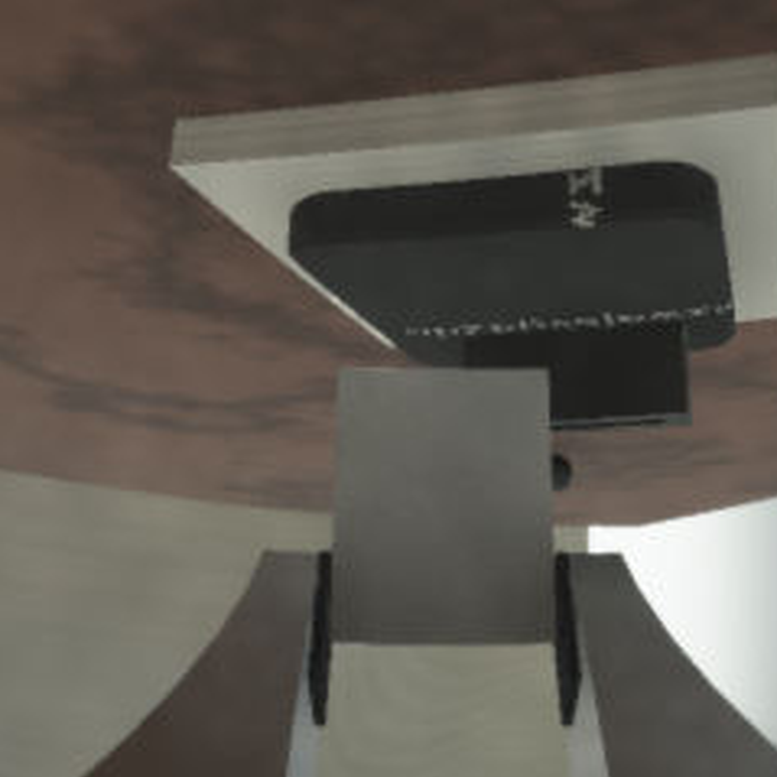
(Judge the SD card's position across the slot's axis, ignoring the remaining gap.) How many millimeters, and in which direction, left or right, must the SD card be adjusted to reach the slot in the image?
17.5 mm, right

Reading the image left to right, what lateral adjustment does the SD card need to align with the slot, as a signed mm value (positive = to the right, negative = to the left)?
+17.5 mm

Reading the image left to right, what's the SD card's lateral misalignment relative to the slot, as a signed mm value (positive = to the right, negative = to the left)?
-17.5 mm

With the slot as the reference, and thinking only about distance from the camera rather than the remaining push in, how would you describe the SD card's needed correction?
Further from the camera

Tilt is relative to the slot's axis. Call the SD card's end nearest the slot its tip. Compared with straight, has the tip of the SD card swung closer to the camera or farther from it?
farther

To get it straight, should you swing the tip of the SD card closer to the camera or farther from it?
closer
